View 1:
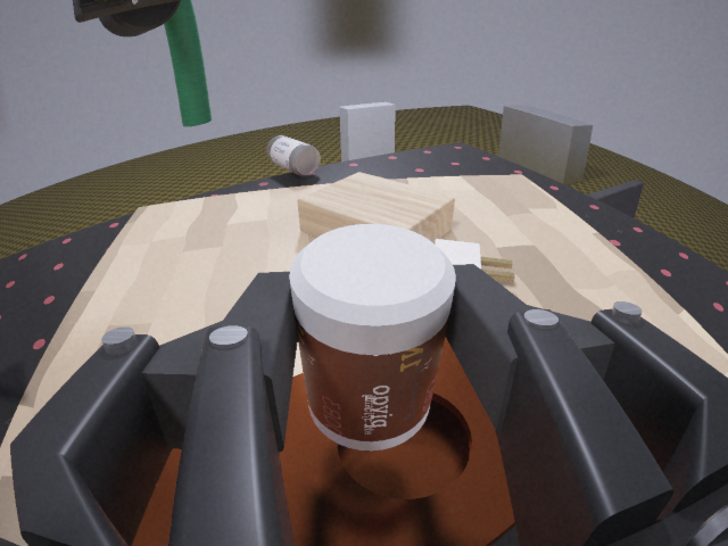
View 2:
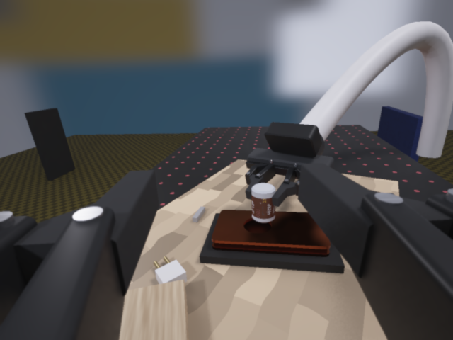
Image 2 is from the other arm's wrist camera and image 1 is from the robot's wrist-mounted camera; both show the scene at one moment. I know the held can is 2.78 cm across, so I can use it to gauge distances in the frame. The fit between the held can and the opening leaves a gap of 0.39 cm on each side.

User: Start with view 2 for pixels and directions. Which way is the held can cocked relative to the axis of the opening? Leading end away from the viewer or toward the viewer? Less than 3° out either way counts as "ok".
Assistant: ok

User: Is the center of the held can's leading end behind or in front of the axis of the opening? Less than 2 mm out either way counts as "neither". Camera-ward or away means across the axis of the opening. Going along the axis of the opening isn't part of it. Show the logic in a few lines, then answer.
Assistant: View 2: leading end at (263, 217), opening at (257, 225)
View 1: leading end at (369, 403), opening at (405, 438)
Let g be the gap along the axis, d the offset away from view 2's camera, and s the offset to the right in view 2
s ≈ 7.4 mm
In view 2 it looks 9.1 mm out along the axis: 0.83 g + 0.56 d - 0.01 s = 9.1
In view 1 it looks 7.2 mm out along the axis: 0.53 g - 0.61 d - 0.59 s = 7.2
Solving: g = 15.0 mm, d = -5.9 mm
Answer: in front
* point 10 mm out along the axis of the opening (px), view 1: (407, 416)
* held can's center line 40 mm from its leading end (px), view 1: (373, 259)
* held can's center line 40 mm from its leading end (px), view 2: (263, 187)
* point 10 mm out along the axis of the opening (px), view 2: (257, 218)
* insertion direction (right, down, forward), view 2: [0.06, 0.93, 0.36]
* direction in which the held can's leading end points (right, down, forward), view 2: [0.05, 0.94, 0.33]
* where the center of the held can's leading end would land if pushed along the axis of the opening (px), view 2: (263, 227)
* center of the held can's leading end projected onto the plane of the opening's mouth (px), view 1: (369, 436)
